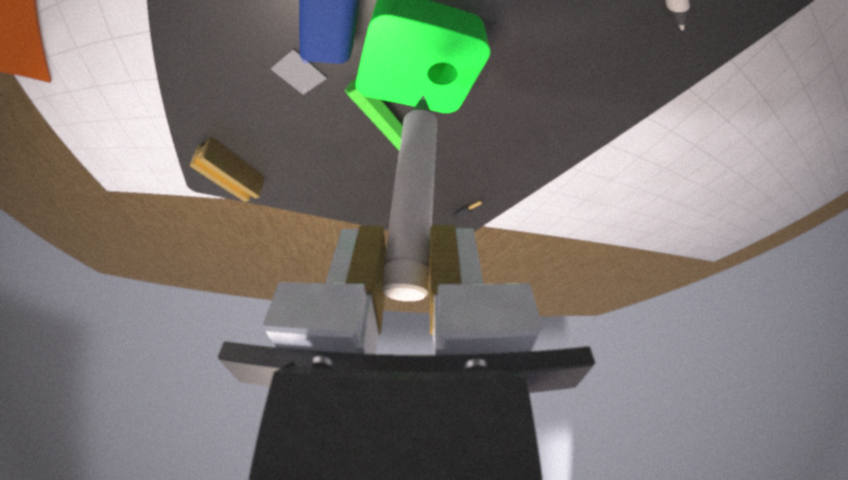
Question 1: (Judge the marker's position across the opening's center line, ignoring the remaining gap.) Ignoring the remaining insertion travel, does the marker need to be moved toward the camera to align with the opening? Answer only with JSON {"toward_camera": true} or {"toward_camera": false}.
{"toward_camera": false}
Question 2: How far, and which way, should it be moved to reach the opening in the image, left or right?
9.9 mm right
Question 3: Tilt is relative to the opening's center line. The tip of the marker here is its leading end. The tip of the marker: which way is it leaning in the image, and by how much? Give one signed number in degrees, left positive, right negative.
-3°
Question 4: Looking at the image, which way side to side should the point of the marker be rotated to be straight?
Left
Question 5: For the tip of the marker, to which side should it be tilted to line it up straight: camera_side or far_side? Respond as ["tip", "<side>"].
["tip", "camera_side"]
